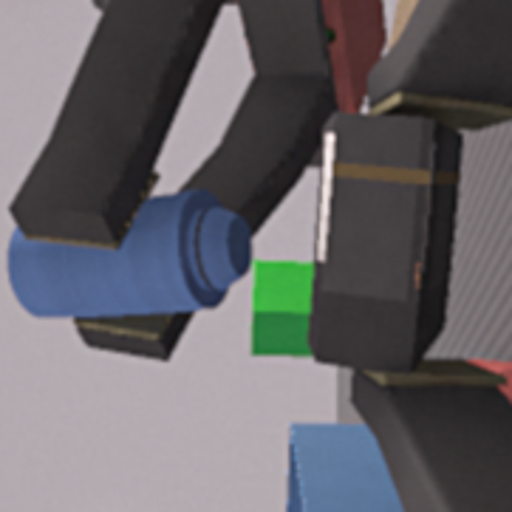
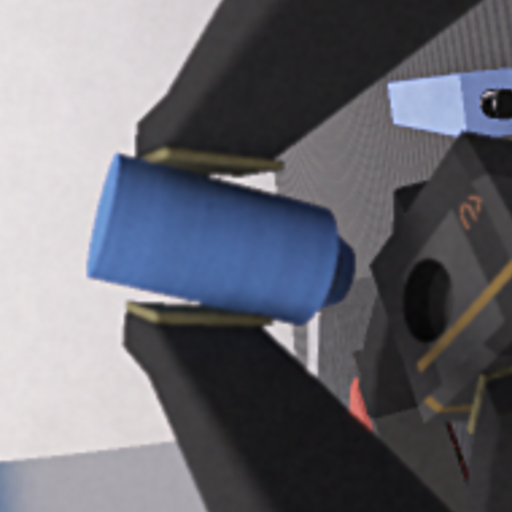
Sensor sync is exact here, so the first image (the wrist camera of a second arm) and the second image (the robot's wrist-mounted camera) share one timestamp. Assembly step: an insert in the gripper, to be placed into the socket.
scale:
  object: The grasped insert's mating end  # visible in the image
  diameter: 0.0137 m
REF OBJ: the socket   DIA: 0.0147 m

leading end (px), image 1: [240, 246]

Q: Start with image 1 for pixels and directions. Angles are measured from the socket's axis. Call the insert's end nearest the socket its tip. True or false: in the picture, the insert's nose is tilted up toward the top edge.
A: True
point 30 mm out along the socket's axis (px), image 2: [276, 293]
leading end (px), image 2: [341, 274]
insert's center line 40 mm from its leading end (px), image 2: [112, 217]

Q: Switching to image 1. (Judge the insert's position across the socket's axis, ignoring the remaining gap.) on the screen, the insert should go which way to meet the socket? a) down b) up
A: b

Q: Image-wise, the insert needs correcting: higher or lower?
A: Higher
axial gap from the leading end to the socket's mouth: 16 mm
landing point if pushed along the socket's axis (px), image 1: [333, 257]
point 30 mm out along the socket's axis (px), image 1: [167, 207]
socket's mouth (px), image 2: [426, 300]

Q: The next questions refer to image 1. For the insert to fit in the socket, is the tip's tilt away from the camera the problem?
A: No
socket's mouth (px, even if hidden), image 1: [337, 223]
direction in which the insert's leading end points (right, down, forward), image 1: [0.93, -0.06, -0.37]
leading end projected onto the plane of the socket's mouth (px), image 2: [415, 279]
